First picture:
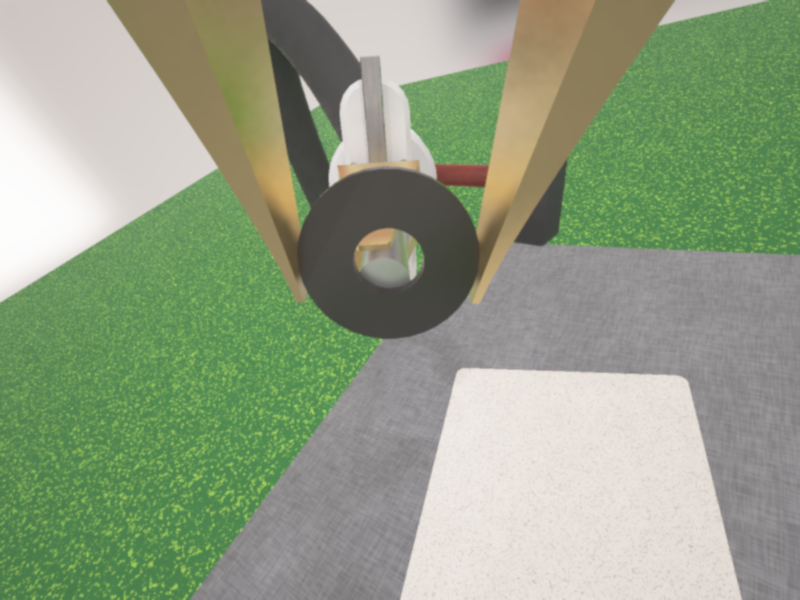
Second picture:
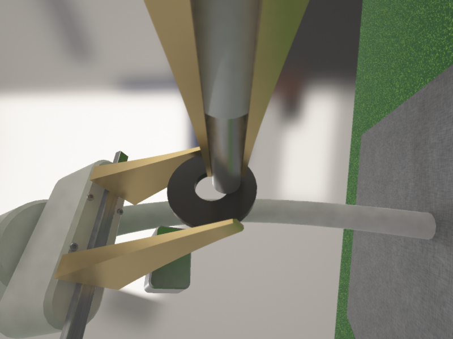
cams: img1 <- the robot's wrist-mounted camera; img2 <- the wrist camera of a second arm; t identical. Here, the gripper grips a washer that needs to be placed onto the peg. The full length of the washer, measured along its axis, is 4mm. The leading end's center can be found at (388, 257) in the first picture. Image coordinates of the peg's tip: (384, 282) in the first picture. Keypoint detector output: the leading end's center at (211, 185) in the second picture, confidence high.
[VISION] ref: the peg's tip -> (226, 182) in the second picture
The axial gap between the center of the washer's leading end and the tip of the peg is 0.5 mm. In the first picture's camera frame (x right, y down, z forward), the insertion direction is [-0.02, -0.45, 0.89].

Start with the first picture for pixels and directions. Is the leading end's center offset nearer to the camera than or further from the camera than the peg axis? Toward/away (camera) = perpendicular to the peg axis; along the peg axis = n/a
Nearer
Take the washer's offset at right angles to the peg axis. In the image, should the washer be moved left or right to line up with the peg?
Left
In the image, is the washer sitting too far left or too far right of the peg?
Right
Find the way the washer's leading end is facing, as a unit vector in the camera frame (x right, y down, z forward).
[-0.02, -0.46, 0.89]
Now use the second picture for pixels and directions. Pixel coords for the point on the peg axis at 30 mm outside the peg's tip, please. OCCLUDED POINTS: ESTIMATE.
(226, 208)
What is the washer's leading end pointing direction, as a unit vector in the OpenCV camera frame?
[-0.01, -0.62, -0.79]
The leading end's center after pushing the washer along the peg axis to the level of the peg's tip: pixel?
(211, 185)
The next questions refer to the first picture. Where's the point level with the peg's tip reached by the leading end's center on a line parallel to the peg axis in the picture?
(389, 256)
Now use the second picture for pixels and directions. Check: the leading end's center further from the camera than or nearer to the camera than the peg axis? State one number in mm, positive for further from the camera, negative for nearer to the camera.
-1.5
